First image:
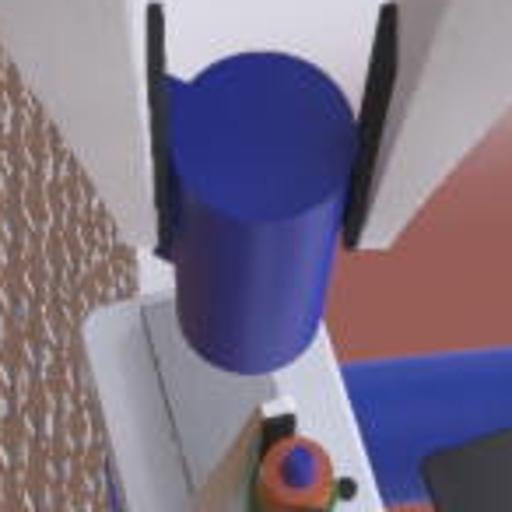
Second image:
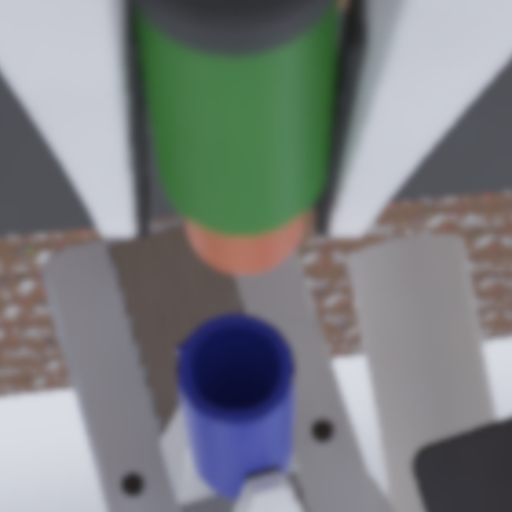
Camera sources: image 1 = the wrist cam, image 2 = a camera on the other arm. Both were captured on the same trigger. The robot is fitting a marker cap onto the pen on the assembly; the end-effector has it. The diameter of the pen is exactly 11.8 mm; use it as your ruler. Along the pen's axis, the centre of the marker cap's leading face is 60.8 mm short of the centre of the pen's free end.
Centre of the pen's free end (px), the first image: (301, 456)
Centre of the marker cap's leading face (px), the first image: (249, 306)
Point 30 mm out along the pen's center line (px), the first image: (315, 392)
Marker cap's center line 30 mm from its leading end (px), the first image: (258, 185)
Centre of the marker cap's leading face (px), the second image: (235, 368)
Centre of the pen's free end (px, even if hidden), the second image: (246, 253)
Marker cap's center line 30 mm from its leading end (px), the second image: (240, 432)
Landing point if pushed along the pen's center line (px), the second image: (222, 167)
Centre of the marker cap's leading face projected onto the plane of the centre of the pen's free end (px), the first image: (237, 457)

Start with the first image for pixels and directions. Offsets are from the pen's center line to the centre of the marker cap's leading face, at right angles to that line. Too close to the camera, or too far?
Too close.

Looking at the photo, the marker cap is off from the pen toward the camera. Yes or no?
Yes

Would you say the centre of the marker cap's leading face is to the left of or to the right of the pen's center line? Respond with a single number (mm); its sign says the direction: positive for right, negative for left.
-9.2

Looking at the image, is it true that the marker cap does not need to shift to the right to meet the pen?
No
